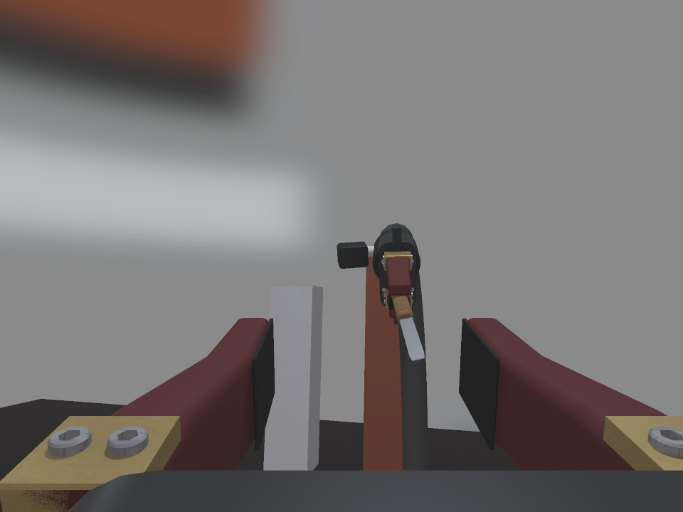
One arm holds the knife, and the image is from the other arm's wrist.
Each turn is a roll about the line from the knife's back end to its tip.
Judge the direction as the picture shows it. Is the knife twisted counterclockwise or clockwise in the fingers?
Counterclockwise
